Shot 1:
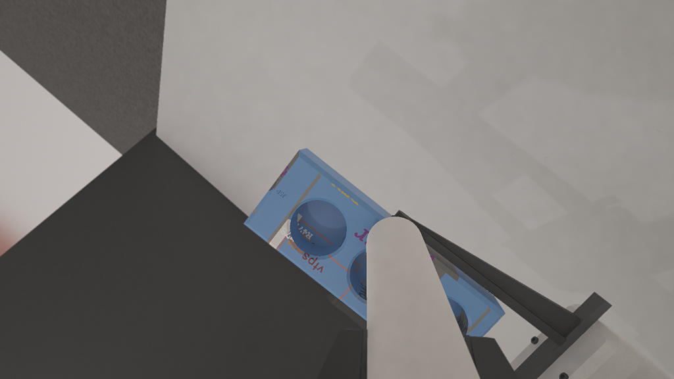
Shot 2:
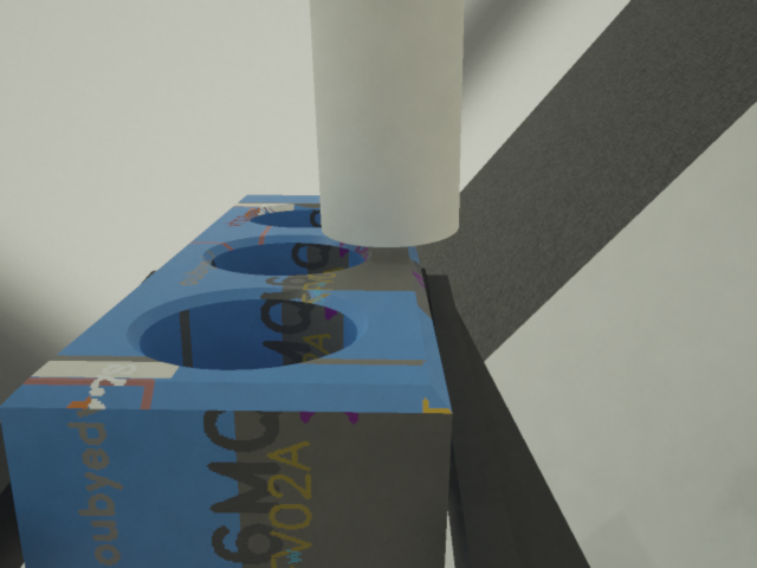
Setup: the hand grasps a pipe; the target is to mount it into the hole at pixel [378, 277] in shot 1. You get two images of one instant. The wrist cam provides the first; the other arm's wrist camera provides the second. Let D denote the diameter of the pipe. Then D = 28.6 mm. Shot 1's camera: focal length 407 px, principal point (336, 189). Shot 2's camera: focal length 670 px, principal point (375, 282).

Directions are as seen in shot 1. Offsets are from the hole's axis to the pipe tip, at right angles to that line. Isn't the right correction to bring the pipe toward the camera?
No
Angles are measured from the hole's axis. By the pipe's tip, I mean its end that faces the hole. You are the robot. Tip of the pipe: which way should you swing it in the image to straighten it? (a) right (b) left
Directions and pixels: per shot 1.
a
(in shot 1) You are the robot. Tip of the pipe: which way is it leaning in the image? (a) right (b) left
b
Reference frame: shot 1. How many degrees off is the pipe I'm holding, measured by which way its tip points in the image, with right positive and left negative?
-2.5°
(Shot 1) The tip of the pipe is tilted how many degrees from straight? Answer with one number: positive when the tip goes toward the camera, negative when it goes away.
+4.6°
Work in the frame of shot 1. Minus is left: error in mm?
8.6 mm
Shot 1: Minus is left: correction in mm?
-8.6 mm
